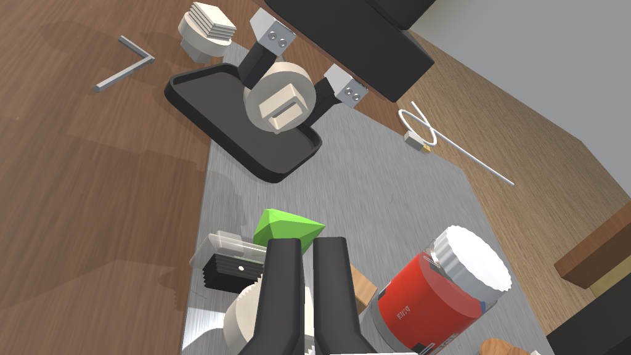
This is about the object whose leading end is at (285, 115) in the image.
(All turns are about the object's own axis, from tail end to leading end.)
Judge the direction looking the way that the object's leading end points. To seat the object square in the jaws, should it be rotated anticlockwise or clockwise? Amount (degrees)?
14.2° clockwise

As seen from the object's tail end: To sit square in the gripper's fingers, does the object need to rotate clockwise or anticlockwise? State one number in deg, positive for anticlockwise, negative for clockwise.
-14.2
